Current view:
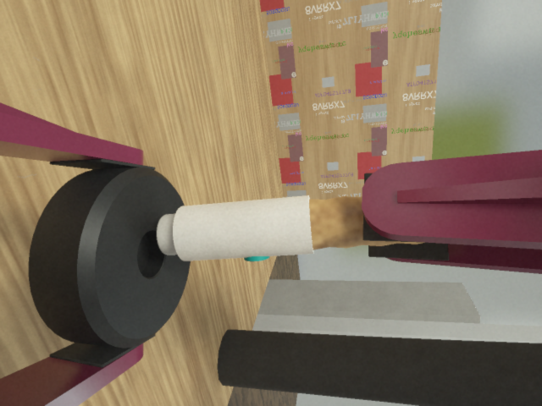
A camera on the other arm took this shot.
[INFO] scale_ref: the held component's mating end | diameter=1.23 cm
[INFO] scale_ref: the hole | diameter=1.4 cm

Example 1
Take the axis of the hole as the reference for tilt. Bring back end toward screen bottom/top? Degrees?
Toward screen bottom, 5°
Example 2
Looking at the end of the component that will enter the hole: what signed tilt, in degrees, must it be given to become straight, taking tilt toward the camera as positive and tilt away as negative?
-4°
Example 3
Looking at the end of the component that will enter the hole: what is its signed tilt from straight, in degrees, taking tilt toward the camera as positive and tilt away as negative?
4°
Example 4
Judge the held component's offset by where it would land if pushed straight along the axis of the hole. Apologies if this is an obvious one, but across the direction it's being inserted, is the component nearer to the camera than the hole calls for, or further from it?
further
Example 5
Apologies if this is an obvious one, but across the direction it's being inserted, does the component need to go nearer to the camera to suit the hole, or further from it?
nearer
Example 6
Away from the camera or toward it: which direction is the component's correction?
Toward the camera.
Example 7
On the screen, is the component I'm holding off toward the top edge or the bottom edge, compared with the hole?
top
